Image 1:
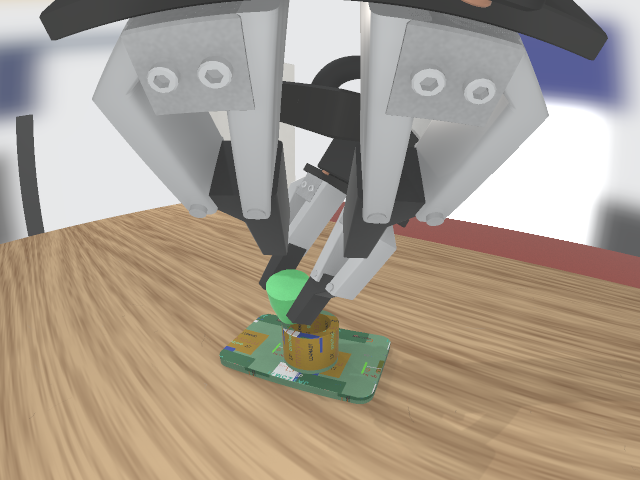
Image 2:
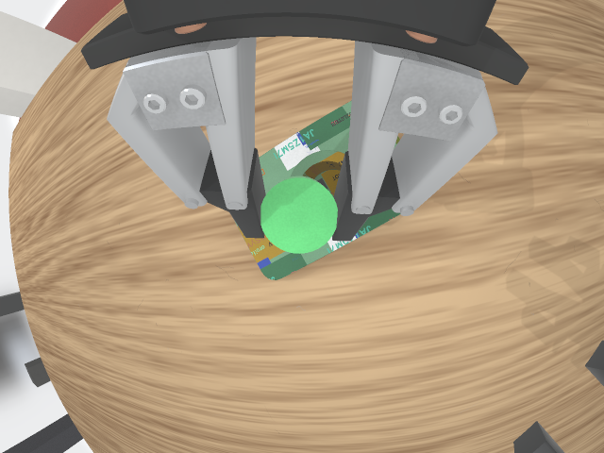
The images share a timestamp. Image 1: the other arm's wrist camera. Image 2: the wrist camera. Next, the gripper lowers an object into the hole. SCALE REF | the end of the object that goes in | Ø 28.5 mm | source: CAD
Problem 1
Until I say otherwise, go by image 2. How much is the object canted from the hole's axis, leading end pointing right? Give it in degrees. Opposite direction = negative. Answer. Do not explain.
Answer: -13

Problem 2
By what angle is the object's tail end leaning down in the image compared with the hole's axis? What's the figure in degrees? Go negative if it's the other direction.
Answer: 14

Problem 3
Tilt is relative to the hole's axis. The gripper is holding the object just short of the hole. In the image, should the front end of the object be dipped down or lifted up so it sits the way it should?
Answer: down

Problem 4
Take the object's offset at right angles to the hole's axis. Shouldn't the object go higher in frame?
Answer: Yes

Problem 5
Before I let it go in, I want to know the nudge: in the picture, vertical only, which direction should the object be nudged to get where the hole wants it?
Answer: Up
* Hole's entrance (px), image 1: (310, 322)
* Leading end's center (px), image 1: (292, 312)
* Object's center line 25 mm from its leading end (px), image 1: (288, 288)
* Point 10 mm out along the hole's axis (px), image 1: (310, 310)
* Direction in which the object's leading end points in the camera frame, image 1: [0.04, 0.81, 0.58]
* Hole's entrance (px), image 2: (327, 189)
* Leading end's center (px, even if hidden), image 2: (299, 201)
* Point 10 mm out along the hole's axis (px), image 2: (324, 188)
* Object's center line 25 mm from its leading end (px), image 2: (299, 214)
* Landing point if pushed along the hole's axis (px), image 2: (301, 202)
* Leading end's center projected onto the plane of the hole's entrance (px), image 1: (292, 317)

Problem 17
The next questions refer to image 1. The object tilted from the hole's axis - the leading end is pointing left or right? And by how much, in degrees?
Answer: Right, 3°

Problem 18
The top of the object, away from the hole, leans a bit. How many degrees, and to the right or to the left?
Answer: 3° to the left

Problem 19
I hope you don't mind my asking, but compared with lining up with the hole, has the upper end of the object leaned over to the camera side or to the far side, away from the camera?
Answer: Camera side

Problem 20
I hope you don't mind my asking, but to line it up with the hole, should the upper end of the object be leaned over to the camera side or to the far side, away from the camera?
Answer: Far side
